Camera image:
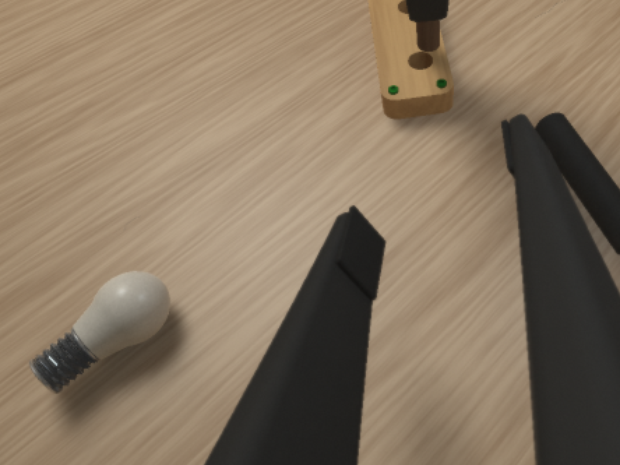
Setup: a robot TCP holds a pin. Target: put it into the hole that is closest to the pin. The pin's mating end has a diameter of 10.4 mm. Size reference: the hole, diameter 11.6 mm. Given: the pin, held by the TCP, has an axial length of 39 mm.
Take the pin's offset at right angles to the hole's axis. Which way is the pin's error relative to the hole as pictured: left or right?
Right
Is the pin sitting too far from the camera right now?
Yes
